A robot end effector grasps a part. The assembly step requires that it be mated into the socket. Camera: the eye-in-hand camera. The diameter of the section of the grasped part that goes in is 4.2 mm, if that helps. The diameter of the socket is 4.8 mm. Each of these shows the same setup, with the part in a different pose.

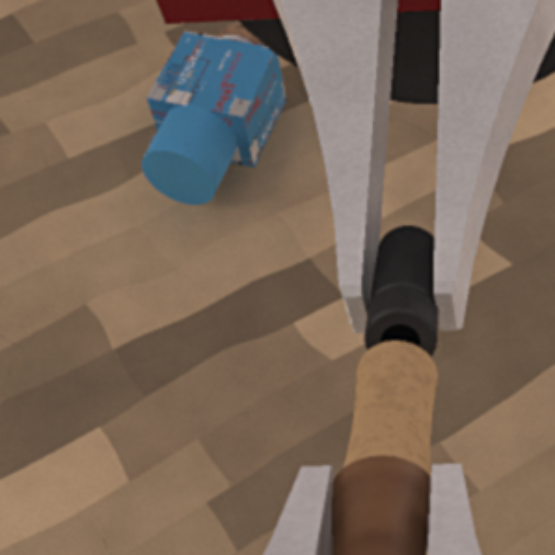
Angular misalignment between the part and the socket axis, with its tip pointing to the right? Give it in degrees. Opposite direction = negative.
0
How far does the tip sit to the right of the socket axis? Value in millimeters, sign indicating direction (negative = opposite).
0.0

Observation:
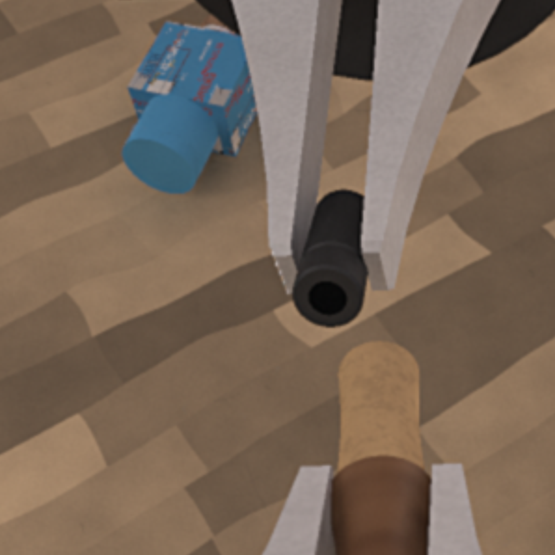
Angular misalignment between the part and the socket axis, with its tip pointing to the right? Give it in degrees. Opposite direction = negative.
-5
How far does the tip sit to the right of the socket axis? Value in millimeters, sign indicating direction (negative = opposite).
+7.1
